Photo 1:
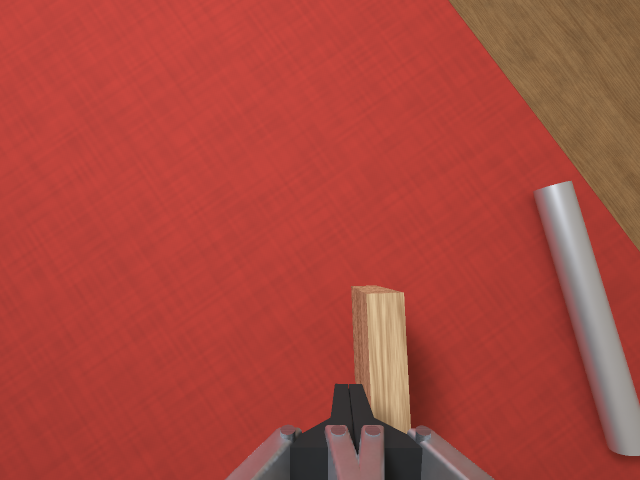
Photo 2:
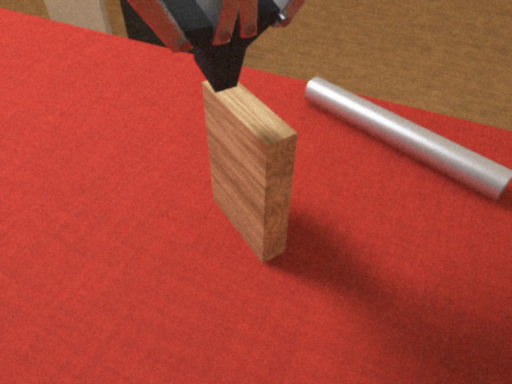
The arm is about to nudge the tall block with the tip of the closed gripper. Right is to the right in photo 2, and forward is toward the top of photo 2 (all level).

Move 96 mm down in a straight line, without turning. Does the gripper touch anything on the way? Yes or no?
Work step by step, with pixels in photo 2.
Path of the gripper's tip: (215, 72) to (225, 218)
Height above the table: 124 mm to 28 mm
After 46 mm, a finger hits the tall block at (258, 137).
Answer: Yes
